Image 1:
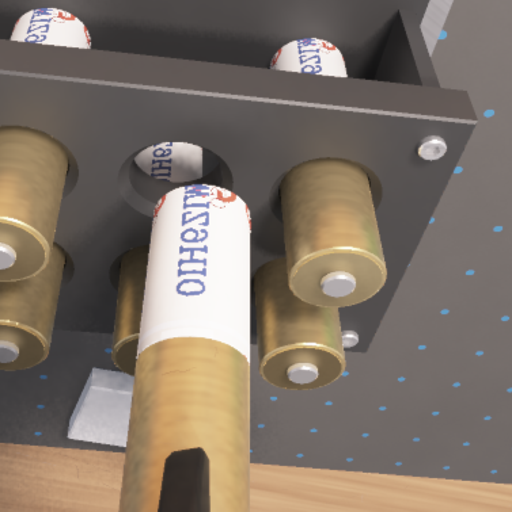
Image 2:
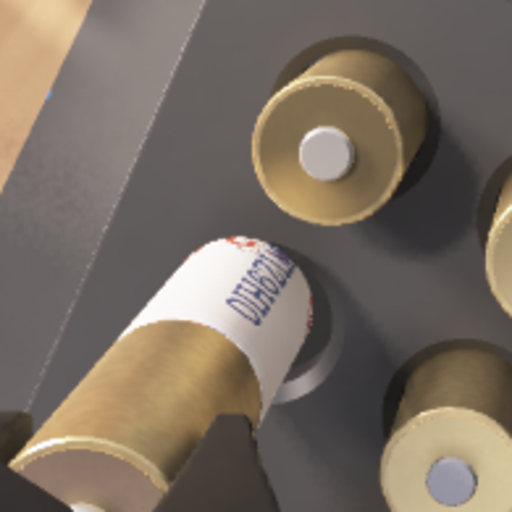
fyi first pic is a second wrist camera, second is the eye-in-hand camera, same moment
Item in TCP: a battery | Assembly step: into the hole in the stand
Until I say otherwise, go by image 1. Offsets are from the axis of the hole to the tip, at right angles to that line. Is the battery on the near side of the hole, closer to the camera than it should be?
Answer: Yes
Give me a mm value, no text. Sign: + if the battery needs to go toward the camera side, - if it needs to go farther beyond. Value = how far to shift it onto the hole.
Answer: -1.5
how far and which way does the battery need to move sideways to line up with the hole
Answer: 4.2 mm left
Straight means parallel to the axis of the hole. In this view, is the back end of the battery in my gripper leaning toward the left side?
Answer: Yes
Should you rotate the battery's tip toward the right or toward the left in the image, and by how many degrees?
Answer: Toward the left, 2°
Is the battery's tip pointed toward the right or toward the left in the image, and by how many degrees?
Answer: Toward the right, 2°
